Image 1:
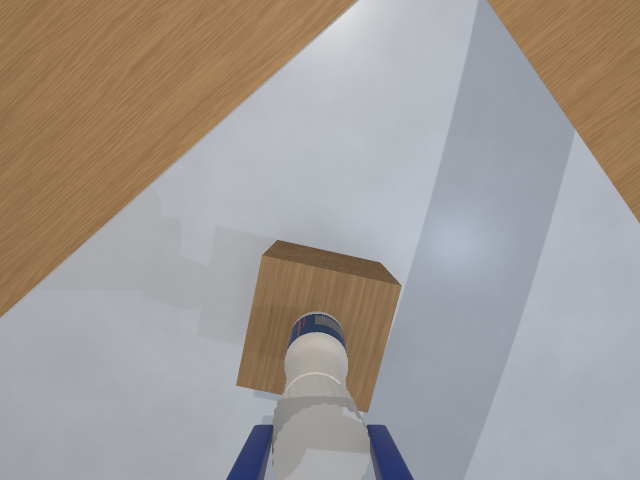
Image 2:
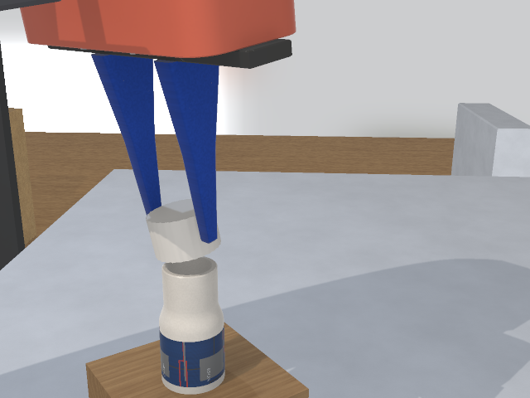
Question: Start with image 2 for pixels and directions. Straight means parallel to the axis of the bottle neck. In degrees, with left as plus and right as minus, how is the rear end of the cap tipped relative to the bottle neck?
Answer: +11°
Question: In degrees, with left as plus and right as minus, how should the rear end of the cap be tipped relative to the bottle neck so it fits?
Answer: -11°
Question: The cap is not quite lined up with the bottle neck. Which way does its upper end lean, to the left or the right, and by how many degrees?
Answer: To the left, 11°
